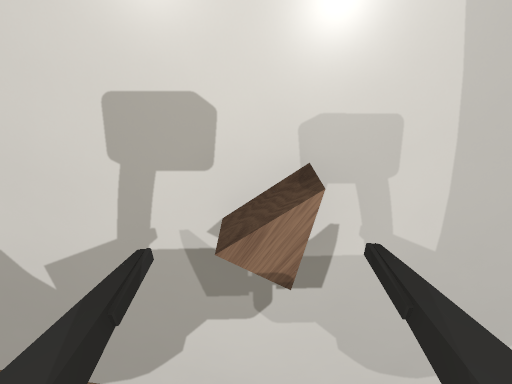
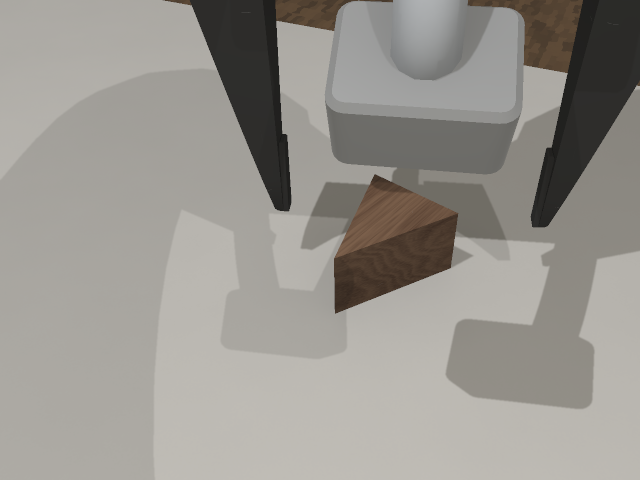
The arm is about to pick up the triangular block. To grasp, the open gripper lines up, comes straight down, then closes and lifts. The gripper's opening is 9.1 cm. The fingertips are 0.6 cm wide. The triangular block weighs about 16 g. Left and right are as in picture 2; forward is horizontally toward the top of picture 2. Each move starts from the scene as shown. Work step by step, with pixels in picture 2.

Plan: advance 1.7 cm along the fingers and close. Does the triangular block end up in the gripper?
Open fingertips: [292, 240] and [523, 255]
Their height above the table: 0.9 cm
Way in: clear.
The fingers overlap it by 2.0 cm from their tips.
Width at the pads: 3.7 cm
Once gripped, the pads press on it about 5° from head-on.
Weight: about 16 g
Center of mass: [388, 241], 0.9 cm horizontally from the middle of where it's gripped
The pads can hold that.
Answer: Yes.

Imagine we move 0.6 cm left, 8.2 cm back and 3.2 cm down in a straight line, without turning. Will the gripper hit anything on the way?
Path of the gripper's tip: [408, 214] to [408, 451]
Height above the table: 2.6 cm to -0.6 cm
After 7.1 cm, a finger hits the table at [549, 407].
Answer: Yes.
